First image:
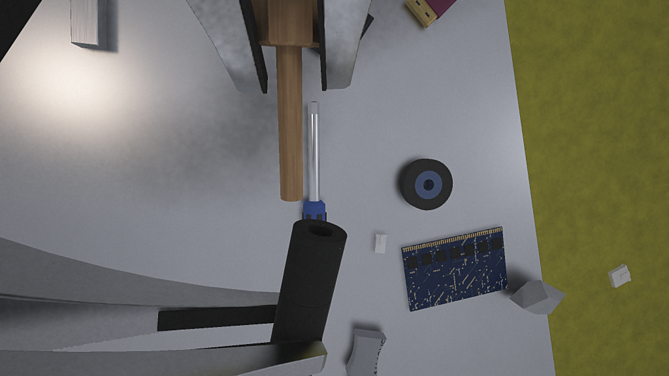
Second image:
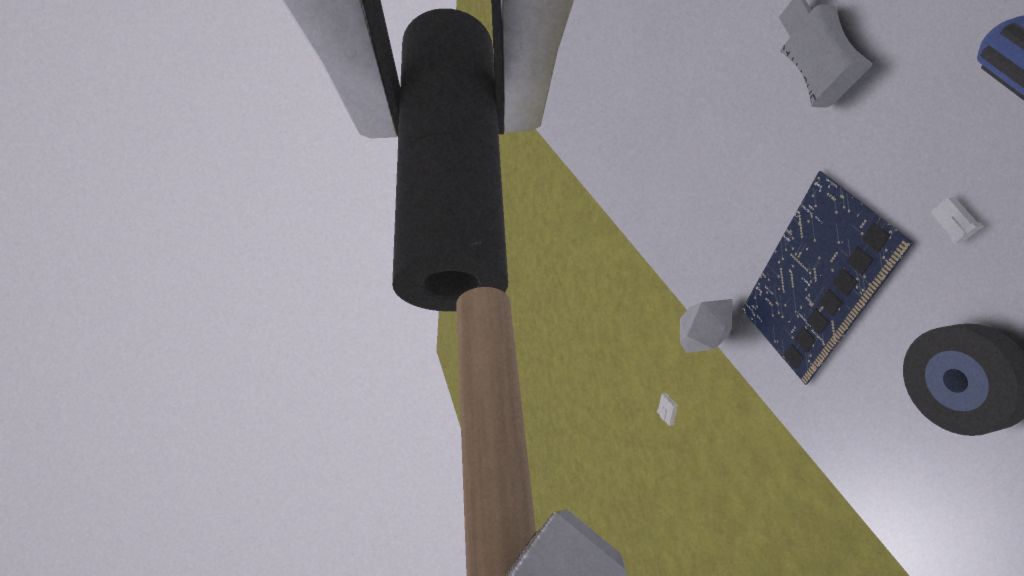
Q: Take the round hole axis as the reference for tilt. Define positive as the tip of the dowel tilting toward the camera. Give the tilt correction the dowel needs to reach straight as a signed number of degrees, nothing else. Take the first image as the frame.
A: 2.3
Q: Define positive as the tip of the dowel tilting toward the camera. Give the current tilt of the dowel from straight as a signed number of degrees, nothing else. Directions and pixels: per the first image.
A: -2.3
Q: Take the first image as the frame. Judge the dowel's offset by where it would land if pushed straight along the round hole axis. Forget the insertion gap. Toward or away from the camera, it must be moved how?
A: Toward the camera
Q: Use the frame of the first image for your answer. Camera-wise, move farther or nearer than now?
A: Nearer
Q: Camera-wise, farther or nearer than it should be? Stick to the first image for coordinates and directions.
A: Farther
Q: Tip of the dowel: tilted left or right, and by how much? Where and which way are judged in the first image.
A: Right by 11.2°
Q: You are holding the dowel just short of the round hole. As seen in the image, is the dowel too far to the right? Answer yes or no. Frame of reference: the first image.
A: No
